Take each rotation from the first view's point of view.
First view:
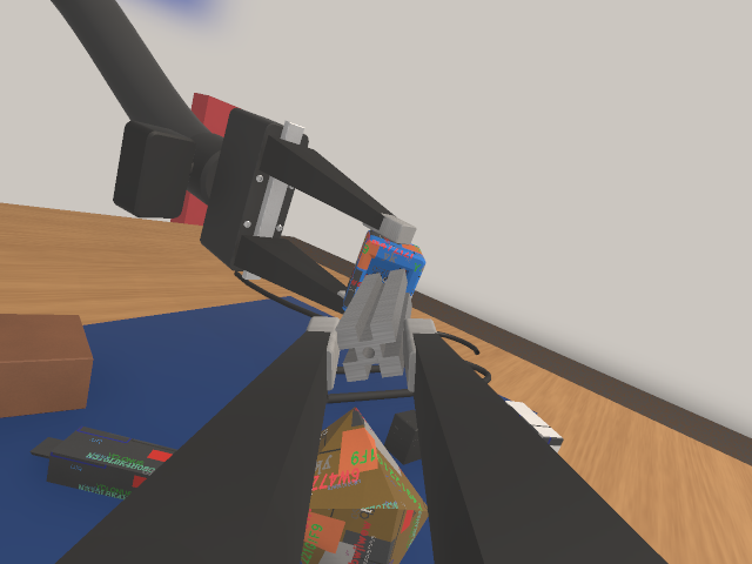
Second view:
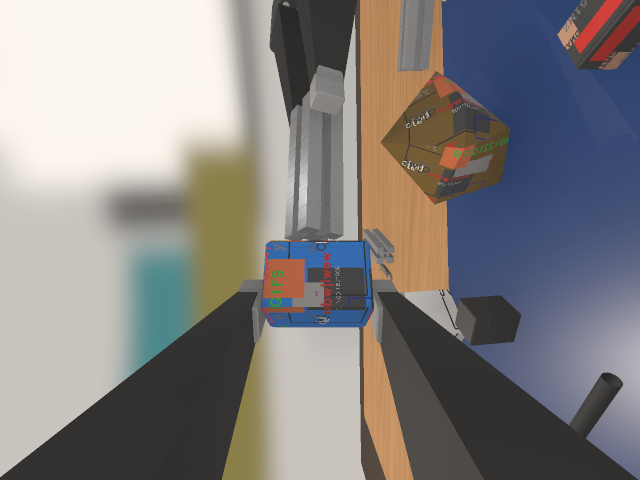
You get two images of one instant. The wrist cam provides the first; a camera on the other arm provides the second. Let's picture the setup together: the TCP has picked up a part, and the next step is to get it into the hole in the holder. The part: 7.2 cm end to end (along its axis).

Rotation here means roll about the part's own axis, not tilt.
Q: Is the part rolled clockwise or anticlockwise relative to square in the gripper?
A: anticlockwise
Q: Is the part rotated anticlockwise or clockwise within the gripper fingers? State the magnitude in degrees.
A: 13.3 degrees anticlockwise
